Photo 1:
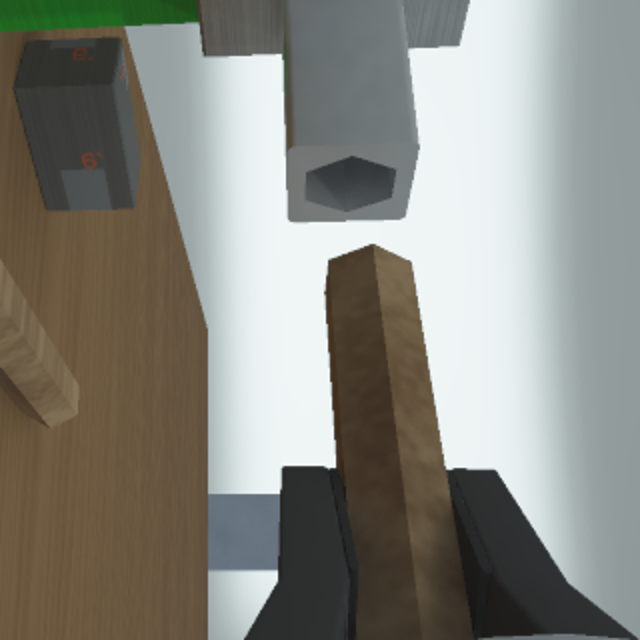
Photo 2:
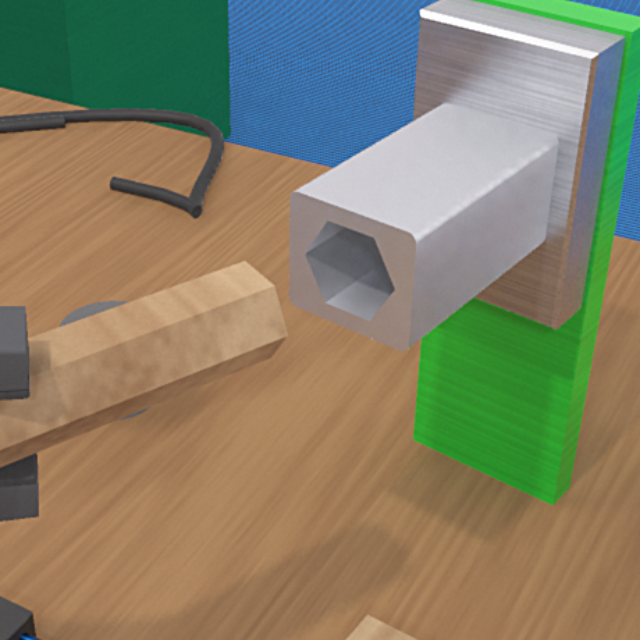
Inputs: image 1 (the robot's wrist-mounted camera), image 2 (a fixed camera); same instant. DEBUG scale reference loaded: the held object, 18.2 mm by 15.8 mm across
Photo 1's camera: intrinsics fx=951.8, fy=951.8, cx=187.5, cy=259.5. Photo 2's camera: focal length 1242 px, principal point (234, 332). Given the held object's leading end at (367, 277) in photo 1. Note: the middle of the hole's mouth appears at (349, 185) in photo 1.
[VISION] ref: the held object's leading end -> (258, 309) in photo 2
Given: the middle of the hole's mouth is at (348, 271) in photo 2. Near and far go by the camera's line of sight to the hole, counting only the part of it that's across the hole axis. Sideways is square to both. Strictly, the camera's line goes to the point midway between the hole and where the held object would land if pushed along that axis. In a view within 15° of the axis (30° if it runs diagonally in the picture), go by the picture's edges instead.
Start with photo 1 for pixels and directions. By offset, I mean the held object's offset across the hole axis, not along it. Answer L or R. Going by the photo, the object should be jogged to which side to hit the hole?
L

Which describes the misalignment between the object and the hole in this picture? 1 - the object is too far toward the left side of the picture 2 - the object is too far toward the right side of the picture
2

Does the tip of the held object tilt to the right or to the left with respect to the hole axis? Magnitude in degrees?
left, 1°

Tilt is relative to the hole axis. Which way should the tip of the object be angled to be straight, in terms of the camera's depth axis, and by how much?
Toward the camera, 16°

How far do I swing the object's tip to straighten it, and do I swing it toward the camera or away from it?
16°, toward the camera

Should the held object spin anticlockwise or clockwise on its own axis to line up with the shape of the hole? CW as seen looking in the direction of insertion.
anticlockwise

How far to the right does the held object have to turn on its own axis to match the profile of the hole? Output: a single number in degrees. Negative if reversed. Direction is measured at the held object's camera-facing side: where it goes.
-4

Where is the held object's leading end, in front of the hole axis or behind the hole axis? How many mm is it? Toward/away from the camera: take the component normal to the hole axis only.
in front, 2.8 mm

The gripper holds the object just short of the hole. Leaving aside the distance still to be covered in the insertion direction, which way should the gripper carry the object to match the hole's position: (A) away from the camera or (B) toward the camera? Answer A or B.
A
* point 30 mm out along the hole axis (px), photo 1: (358, 314)
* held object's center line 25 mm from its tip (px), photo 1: (379, 379)
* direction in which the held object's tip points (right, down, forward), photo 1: [0.05, -0.70, 0.71]
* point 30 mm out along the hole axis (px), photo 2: (248, 340)
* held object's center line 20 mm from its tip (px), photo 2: (162, 346)
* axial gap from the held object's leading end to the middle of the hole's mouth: 23.4 mm
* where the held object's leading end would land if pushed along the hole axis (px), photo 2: (336, 257)
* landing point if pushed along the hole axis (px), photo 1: (359, 176)
